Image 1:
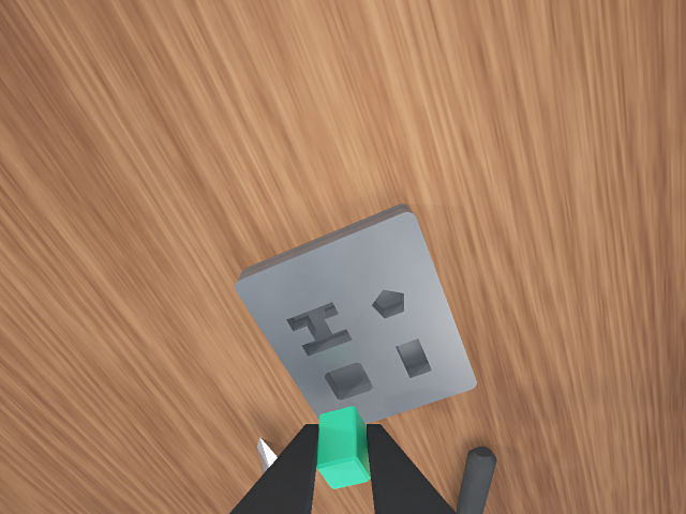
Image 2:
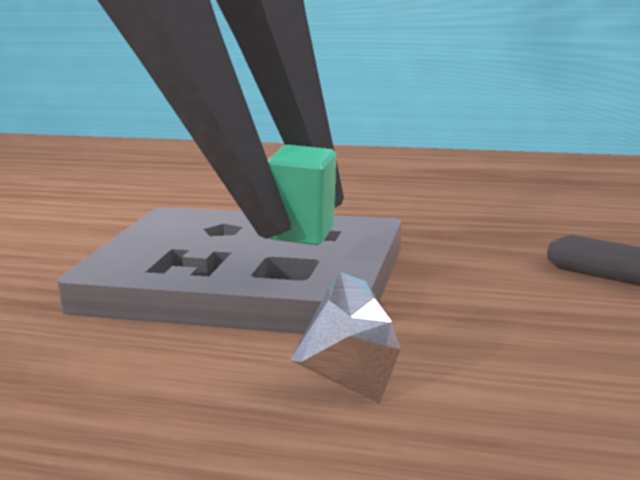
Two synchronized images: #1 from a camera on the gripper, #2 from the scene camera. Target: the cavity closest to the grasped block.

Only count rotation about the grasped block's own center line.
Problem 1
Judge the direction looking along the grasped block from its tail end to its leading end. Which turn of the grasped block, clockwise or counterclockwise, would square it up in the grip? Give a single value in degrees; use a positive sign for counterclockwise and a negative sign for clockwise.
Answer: -21.7
